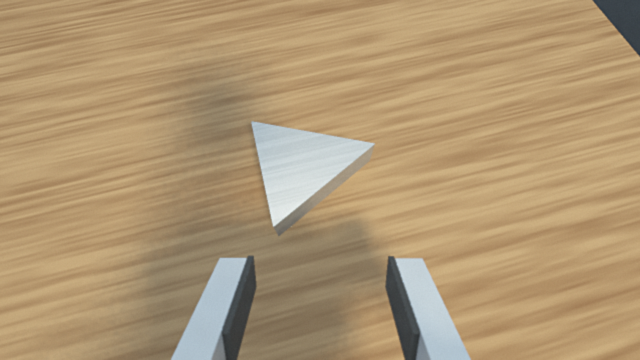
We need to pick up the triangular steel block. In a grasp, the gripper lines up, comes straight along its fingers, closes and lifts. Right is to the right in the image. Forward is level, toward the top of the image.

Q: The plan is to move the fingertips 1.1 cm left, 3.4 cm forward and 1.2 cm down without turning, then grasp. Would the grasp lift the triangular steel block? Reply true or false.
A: false

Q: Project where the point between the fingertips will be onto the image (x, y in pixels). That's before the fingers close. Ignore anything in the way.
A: [290, 178]

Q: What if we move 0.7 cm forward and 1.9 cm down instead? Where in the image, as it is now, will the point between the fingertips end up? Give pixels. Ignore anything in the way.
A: [320, 256]
